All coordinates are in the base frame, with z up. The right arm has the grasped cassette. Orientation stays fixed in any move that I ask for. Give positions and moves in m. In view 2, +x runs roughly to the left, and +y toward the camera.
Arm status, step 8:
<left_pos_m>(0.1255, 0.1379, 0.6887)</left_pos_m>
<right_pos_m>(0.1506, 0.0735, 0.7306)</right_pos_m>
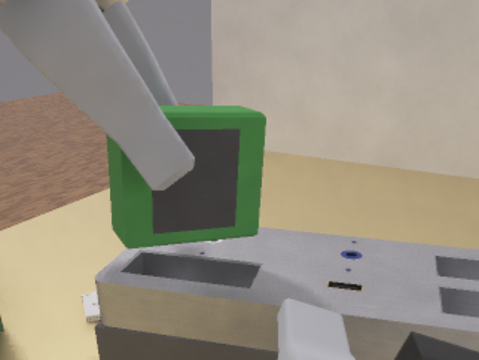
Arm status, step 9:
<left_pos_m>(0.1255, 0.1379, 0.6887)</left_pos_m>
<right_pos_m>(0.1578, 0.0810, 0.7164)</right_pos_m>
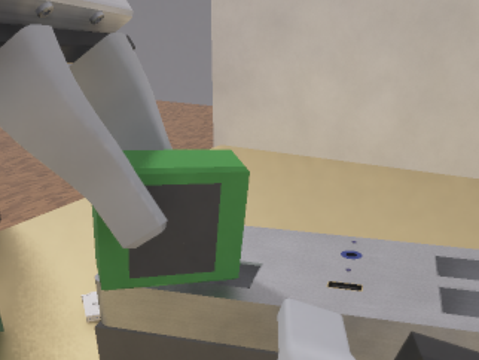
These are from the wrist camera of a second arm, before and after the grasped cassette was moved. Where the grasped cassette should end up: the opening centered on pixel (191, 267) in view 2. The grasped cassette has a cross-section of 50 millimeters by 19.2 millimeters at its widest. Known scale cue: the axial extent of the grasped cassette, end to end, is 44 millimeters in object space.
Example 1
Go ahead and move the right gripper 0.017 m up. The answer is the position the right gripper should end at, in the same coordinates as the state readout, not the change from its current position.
(0.1578, 0.0810, 0.7334)
